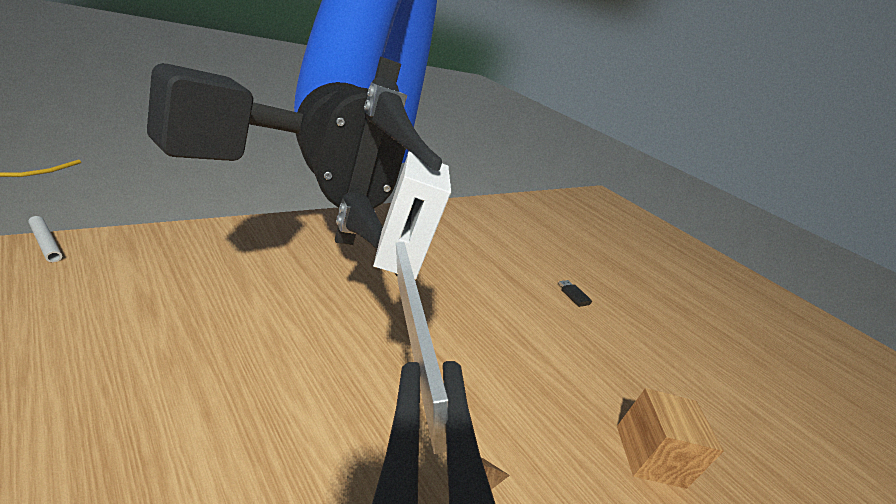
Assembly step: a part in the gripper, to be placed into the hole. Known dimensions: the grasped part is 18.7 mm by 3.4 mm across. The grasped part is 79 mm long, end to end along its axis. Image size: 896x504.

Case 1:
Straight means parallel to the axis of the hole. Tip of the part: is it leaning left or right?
Left.
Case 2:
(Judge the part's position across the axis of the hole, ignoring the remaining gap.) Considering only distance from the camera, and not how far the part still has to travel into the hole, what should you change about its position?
Move it closer to the camera
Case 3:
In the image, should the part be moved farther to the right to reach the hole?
Yes
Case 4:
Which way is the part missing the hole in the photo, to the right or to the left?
It's missing it to the left.
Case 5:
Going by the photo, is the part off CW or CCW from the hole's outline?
It's off 20° CCW.
